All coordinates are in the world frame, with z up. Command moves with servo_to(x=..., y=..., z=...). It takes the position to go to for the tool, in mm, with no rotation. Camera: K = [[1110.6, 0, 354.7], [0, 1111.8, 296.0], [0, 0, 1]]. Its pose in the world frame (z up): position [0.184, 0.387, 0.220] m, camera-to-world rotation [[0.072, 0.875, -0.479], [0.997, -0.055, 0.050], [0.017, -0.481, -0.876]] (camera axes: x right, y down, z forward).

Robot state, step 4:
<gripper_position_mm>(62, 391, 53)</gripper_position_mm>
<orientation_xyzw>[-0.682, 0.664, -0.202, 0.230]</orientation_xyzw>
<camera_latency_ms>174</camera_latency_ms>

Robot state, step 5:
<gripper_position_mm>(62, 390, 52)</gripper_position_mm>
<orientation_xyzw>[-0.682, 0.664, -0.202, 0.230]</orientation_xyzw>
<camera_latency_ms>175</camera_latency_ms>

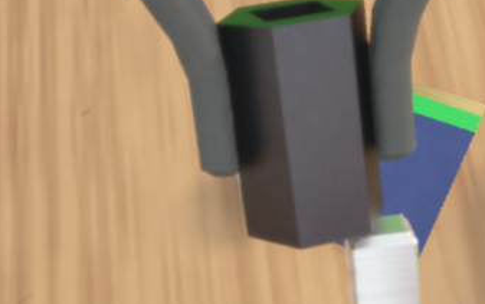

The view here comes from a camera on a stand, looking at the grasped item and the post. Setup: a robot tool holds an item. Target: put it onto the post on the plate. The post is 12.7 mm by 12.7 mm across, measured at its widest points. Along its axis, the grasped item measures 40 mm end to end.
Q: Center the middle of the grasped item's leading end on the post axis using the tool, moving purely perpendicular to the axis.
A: servo_to(x=64, y=402, z=54)
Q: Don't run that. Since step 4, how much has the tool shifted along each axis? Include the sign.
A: (0, -1, -1)
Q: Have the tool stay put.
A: servo_to(x=62, y=390, z=52)
